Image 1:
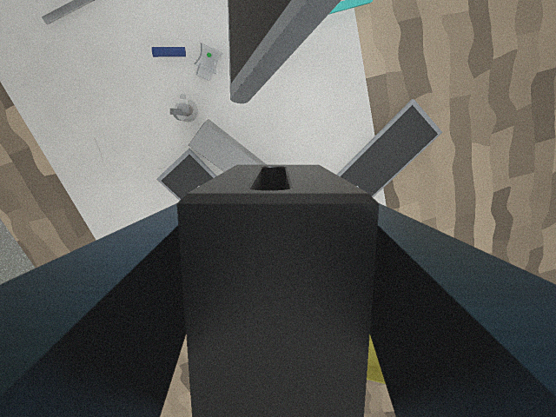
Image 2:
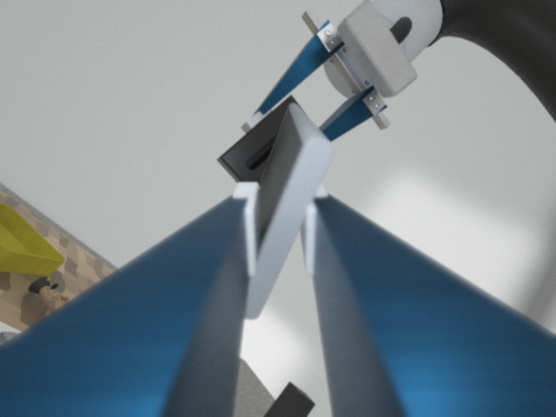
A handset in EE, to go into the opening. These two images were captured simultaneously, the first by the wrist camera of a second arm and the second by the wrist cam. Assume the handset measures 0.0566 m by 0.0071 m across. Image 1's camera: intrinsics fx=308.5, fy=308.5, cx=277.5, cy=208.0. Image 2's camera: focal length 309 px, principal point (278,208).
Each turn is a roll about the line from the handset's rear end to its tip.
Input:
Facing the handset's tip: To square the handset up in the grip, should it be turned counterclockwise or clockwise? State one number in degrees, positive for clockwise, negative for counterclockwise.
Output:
22

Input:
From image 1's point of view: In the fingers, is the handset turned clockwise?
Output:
no

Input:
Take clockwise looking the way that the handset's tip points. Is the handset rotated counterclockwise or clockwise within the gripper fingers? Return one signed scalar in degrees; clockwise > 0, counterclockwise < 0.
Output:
22

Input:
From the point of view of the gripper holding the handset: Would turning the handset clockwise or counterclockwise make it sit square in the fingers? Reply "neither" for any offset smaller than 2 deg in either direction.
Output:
counterclockwise
